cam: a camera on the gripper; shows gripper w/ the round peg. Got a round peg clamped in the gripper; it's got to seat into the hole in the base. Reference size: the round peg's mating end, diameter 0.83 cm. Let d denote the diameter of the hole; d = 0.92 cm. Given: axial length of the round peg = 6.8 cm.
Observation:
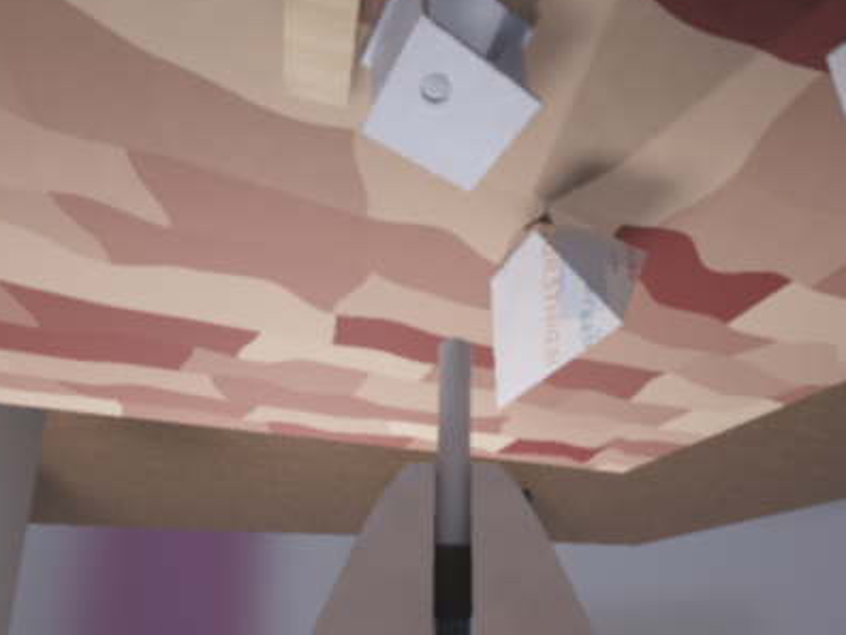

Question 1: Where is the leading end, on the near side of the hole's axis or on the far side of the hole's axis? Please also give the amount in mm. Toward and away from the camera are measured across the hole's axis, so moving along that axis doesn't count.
Near side, 3.2 mm
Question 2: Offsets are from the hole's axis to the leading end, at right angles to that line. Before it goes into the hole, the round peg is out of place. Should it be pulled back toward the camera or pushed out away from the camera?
Pushed out
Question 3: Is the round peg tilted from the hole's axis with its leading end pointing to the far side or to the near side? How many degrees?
Near side, 3.6°
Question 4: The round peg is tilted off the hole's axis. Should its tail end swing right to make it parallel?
Yes
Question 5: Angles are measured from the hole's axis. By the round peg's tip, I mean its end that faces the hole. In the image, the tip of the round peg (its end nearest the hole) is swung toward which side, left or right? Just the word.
right
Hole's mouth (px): [436, 88]
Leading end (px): [455, 342]
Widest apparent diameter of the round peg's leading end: 22 px
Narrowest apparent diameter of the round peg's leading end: 11 px
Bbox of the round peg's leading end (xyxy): [445, 336, 466, 347]
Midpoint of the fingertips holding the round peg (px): [452, 472]
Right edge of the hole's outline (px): [451, 87]
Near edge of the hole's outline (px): [435, 72]
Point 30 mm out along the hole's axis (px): [439, 167]
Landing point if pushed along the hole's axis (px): [442, 77]
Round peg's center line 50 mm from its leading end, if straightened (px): [465, 535]
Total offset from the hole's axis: 3.8 mm
